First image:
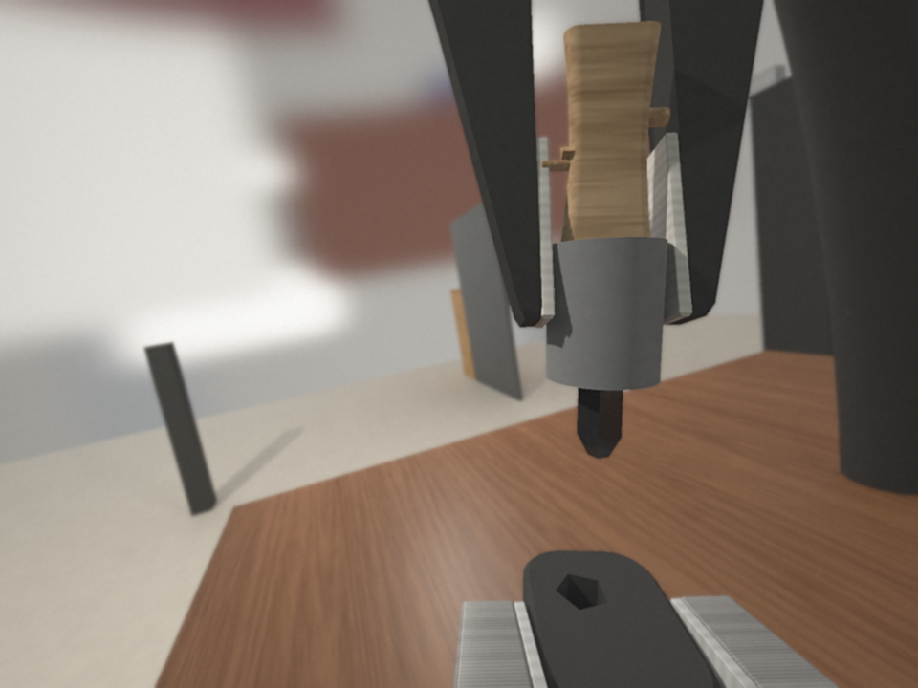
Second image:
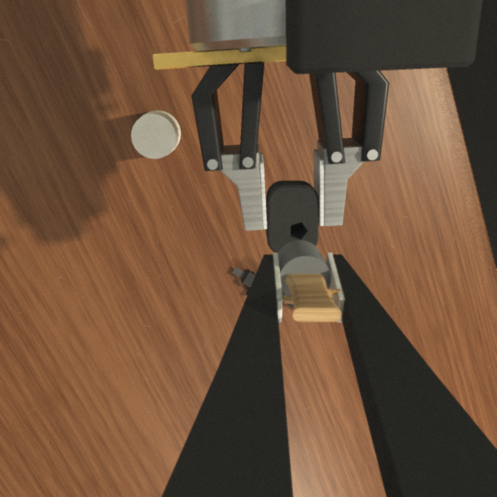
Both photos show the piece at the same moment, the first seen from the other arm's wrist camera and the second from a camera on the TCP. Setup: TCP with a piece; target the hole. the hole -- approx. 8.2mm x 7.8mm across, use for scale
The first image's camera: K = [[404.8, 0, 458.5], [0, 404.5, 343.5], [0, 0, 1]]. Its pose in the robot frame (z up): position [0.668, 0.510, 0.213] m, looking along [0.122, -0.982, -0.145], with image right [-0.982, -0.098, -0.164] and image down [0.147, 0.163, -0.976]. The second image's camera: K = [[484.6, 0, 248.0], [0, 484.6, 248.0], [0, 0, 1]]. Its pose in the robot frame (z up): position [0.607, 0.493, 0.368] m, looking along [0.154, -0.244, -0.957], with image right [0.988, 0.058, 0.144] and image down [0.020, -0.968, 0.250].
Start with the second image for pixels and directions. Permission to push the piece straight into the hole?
No. Move the piece 4.0 mm right and 2.1 mm towards the camera. Then slide it straight in.
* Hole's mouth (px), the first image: (581, 590)
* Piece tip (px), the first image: (598, 454)
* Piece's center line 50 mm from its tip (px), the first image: (607, 138)
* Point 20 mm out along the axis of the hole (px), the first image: (584, 477)
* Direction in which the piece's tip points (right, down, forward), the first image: [0.02, 0.99, 0.14]
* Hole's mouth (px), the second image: (298, 231)
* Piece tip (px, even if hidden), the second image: (295, 251)
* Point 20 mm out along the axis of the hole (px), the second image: (302, 242)
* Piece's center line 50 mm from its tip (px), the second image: (310, 296)
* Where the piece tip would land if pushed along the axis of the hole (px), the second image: (291, 238)
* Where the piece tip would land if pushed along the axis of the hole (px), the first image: (594, 577)
